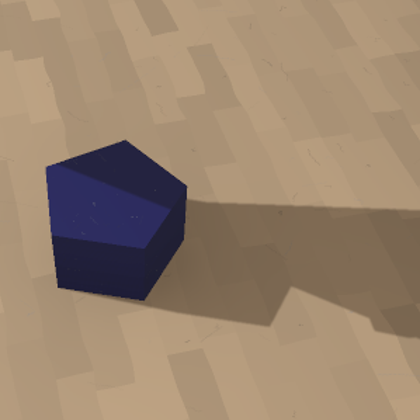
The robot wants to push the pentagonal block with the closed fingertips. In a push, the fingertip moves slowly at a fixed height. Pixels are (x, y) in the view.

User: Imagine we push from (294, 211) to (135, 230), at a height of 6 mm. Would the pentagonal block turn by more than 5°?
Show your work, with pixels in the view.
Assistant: In the view, it goes mostly left.
The center of mass is at (111, 221). Projected to the push's height, it's at (112, 234).
The push's line passes through the center of mass.
Pushing left, through the center of mass, slides it with almost no turn.
Answer: No.
